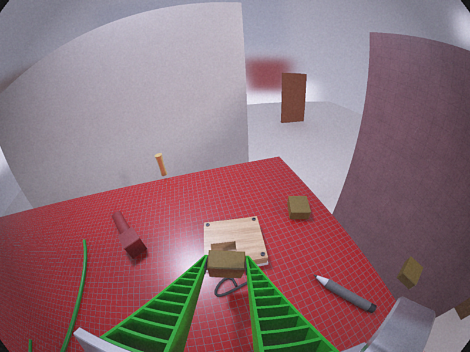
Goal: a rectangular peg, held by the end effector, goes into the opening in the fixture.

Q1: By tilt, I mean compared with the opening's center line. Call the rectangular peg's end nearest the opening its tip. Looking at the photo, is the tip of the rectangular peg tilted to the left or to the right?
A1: To the left.

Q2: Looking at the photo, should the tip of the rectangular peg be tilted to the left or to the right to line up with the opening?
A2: To the right.

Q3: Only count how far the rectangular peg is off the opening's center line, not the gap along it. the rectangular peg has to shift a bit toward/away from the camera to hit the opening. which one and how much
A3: away, 42.5 mm

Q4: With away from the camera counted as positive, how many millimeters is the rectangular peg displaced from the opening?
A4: -42.5 mm

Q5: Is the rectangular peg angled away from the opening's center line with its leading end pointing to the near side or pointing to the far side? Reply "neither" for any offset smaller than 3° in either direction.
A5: Far side

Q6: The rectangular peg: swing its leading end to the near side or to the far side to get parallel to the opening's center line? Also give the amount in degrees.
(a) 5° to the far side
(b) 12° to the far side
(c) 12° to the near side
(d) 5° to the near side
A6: c

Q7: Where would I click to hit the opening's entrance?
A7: (223, 248)

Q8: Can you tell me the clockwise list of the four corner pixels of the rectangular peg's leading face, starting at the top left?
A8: (211, 263), (239, 264), (239, 277), (210, 276)

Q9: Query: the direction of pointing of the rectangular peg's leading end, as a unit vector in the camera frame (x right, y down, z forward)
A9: [-0.07, 0.70, 0.71]

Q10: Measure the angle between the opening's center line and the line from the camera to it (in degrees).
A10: 32°

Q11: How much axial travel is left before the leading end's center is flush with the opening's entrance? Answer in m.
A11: 0.0216 m

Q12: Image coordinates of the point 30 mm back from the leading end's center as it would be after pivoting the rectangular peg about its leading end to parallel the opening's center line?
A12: (222, 257)

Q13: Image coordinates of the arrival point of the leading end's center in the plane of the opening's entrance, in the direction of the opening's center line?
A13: (227, 277)
